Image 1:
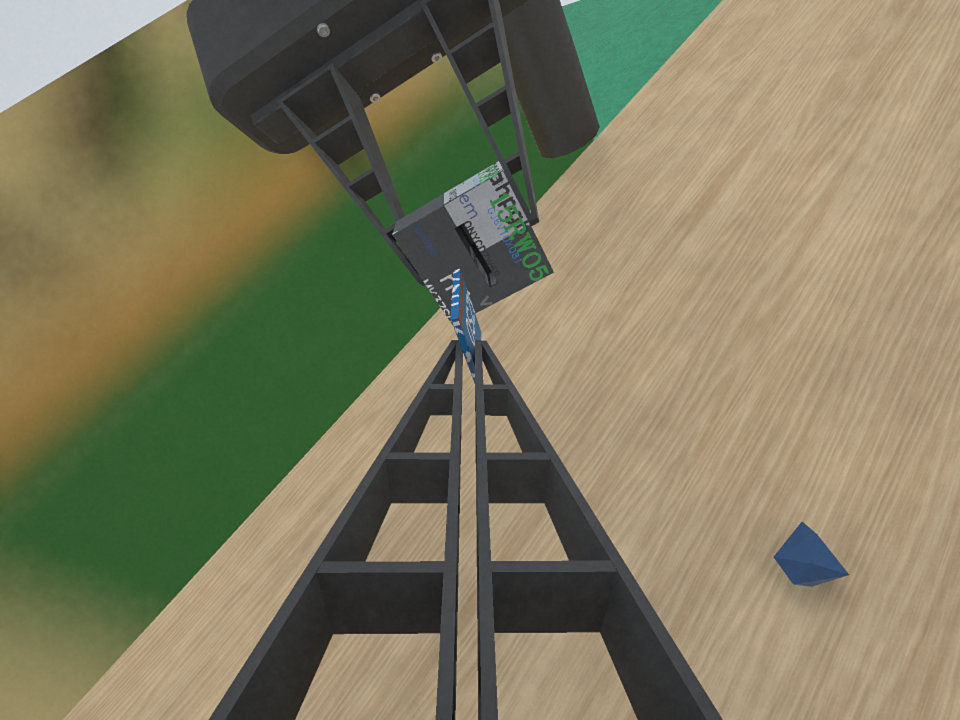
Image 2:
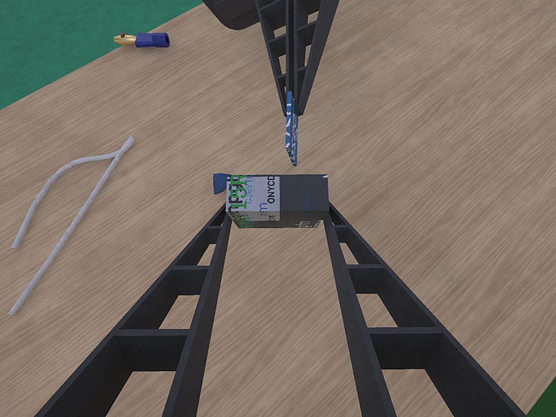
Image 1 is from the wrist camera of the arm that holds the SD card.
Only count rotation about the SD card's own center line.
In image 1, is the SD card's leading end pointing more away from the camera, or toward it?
Away
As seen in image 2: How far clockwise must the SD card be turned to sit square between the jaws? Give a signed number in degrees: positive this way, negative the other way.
-17
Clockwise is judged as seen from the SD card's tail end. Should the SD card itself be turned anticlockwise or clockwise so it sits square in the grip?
Clockwise
